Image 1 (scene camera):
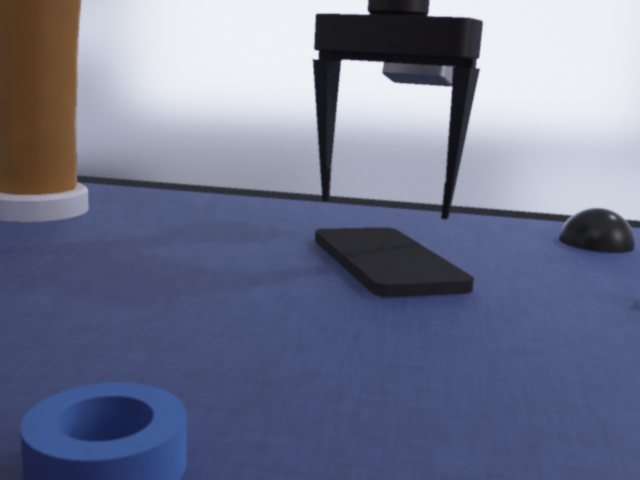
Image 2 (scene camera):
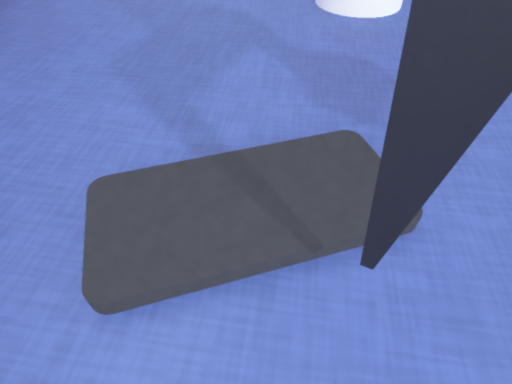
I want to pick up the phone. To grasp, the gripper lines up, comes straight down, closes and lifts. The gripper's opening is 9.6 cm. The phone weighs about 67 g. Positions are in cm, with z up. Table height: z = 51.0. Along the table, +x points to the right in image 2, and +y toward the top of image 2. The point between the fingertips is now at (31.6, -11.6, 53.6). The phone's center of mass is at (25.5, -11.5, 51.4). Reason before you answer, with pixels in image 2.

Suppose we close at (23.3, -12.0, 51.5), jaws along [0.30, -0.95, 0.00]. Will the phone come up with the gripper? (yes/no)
Open fingertips: (185, 146) and (228, 305)
Their height above the table: 0.5 cm
Way in: clear.
The fingers overlap it by 0.3 cm from their tips.
Width at the pads: 6.8 cm
Once gripped, the pads press on it head-on.
Weight: about 67 g
Center of mass: (250, 203), 2.2 cm horizontally from the middle of where it's gripped
The pads can hold that.
Answer: yes
